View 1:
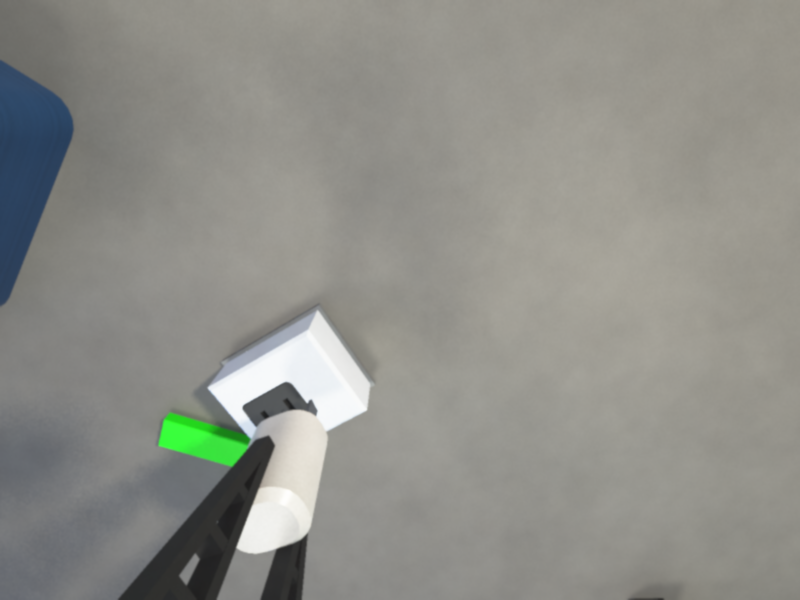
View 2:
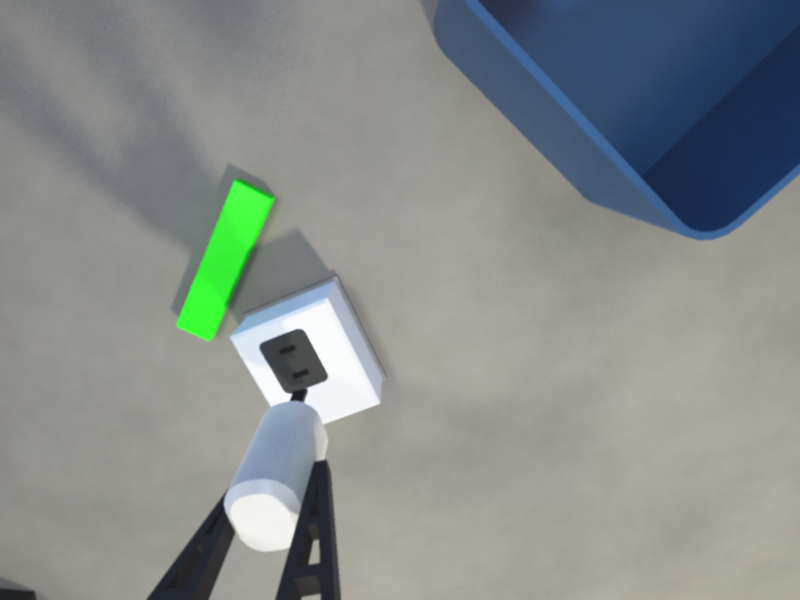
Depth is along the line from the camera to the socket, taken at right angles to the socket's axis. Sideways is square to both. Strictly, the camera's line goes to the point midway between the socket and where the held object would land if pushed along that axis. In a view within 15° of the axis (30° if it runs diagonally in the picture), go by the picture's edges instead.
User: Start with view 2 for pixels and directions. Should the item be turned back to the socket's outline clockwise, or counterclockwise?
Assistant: counterclockwise

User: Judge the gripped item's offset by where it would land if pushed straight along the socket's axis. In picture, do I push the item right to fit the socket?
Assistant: No

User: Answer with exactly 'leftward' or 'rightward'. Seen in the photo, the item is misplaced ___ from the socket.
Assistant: rightward

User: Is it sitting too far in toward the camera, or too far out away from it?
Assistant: Too far out away from it

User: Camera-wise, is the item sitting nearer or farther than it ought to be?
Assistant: farther

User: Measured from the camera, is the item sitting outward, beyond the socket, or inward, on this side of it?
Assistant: Outward
